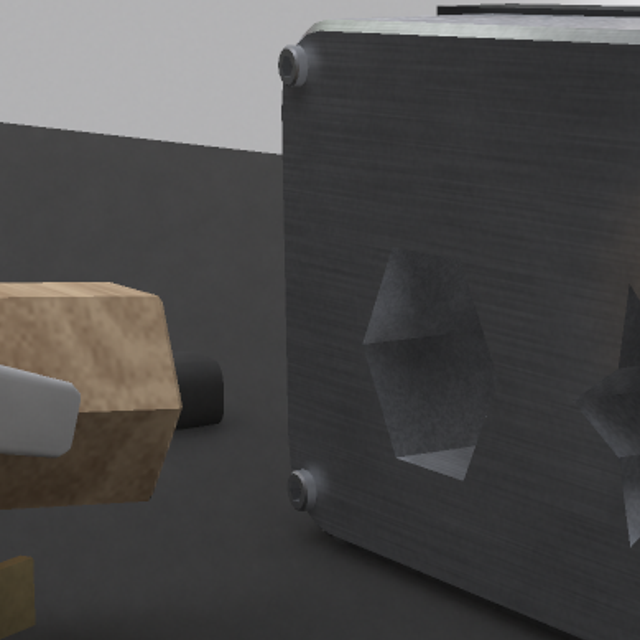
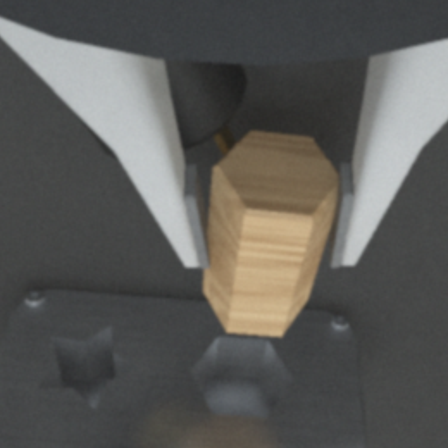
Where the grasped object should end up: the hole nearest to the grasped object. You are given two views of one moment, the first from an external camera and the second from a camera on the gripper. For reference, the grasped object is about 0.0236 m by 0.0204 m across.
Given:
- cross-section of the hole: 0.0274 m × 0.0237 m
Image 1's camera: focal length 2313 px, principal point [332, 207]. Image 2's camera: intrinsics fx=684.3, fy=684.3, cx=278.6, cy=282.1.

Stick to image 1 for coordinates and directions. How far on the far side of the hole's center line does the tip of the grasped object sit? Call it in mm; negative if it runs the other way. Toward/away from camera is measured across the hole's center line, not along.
-0.2

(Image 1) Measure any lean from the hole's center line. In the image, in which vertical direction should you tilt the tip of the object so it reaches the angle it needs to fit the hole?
Up

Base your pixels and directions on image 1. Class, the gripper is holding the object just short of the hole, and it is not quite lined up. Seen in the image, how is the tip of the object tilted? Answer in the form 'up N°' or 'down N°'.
down 4.7°
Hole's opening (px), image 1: [427, 361]
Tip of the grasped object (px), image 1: [134, 389]
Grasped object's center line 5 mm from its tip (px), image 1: [89, 390]
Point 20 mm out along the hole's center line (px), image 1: [265, 381]
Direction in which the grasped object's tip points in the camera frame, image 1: [0.87, 0.01, 0.50]
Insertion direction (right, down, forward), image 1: [0.86, -0.07, 0.50]
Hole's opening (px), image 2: [241, 375]
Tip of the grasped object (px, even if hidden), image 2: [255, 296]
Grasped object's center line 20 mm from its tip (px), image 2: [266, 242]
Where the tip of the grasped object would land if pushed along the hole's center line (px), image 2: [241, 378]
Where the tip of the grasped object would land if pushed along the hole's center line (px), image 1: [427, 353]
